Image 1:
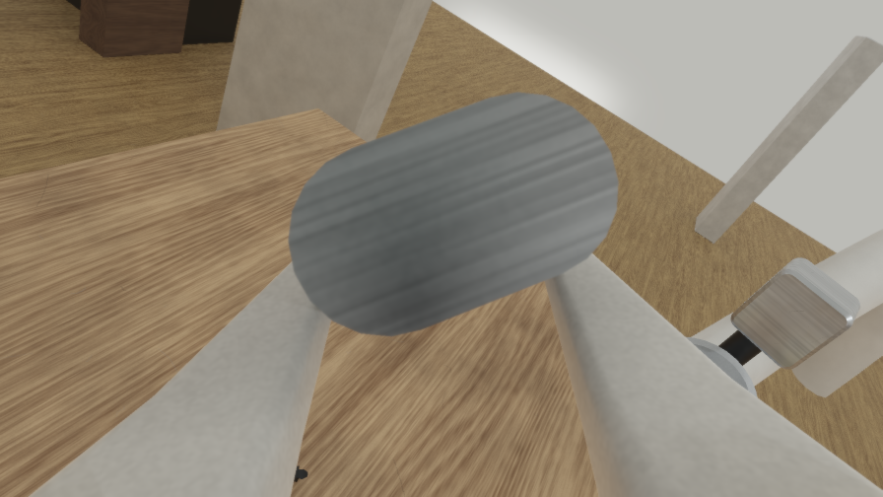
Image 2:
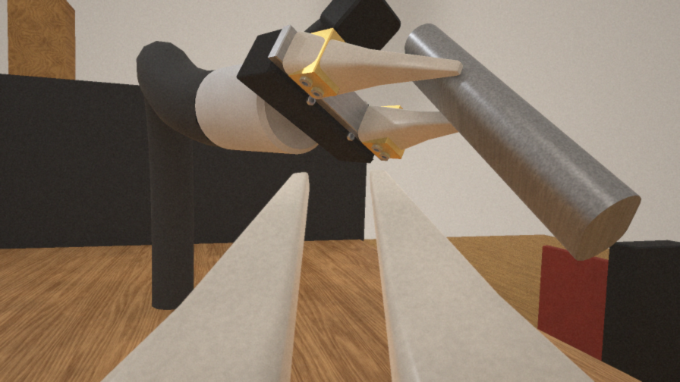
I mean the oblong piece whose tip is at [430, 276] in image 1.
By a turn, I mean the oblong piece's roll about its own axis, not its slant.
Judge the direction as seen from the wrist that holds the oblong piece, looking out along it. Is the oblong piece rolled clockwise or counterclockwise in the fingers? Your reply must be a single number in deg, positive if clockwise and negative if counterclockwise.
-20

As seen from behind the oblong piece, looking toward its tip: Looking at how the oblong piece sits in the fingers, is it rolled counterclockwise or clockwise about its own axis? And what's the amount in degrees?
20° counterclockwise

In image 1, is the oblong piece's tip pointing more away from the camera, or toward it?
Away
